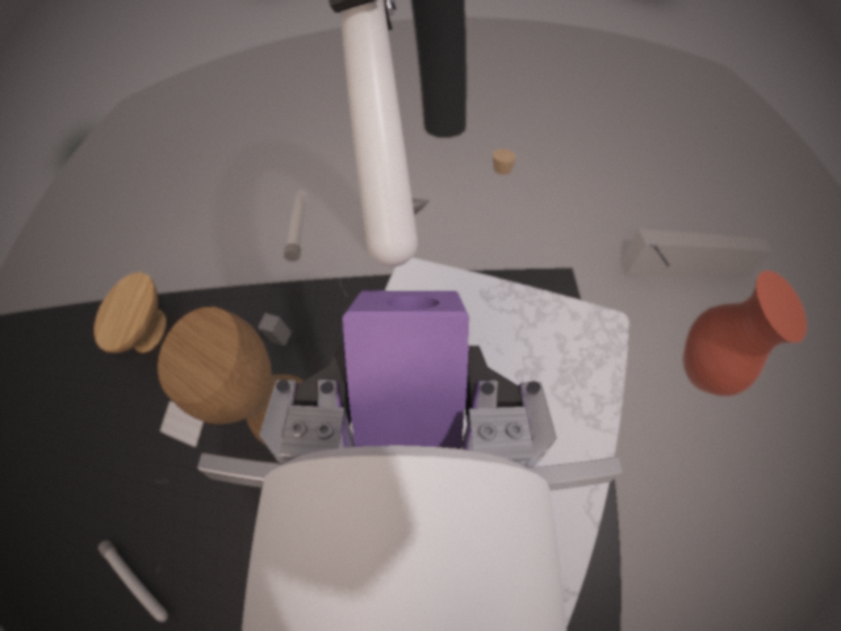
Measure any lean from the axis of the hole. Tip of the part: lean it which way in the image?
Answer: Left
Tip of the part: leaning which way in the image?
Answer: Right
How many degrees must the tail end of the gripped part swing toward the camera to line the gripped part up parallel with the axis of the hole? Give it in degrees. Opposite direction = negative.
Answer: 7
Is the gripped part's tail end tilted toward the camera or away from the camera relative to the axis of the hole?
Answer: Away
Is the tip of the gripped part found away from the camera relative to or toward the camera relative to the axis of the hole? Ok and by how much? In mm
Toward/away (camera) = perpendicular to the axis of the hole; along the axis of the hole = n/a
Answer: Away, 0.7 mm
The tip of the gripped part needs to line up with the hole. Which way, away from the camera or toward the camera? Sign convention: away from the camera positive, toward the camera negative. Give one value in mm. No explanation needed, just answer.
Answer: -0.7
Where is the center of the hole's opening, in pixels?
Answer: (413,302)
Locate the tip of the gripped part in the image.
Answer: (395,266)
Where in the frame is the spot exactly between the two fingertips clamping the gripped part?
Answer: (364,18)
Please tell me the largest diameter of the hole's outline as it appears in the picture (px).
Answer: 52 px
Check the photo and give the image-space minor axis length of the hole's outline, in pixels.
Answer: 13 px
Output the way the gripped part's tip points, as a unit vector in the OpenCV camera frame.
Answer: [0.13, 0.97, 0.18]
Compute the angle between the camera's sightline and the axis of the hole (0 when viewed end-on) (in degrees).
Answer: 76 deg
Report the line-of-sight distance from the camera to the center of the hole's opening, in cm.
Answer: 11.4 cm
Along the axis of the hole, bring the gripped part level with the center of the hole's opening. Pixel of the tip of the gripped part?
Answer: (396,301)
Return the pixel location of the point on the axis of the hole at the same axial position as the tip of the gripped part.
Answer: (413,266)
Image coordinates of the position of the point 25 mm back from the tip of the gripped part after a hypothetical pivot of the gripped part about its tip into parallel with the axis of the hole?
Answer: (394,185)
